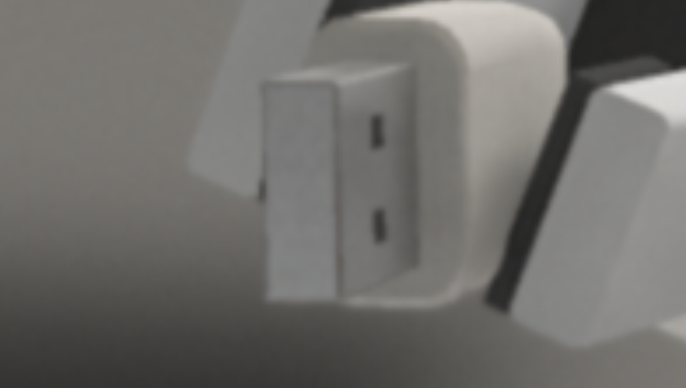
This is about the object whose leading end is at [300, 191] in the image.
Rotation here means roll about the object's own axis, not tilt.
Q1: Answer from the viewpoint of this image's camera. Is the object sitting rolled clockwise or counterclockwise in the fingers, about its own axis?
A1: counterclockwise
